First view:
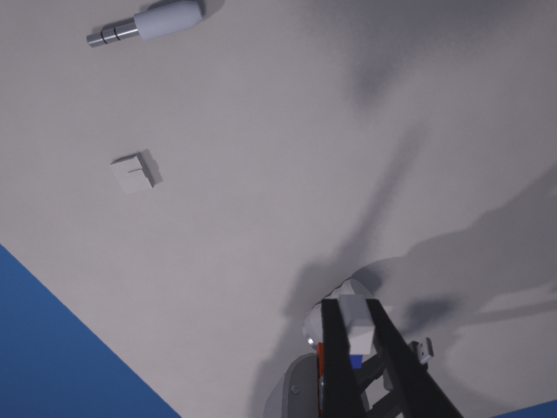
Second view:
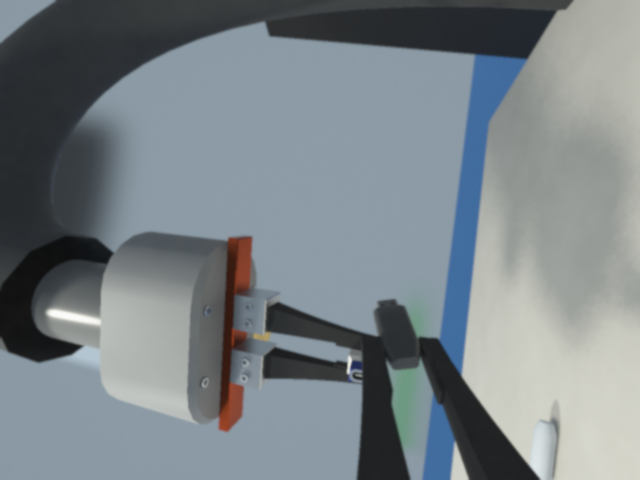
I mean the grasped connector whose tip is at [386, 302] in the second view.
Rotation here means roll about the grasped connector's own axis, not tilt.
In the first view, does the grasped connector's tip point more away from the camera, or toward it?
Toward
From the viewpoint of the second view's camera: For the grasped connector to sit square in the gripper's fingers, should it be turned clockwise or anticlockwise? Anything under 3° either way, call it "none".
Clockwise
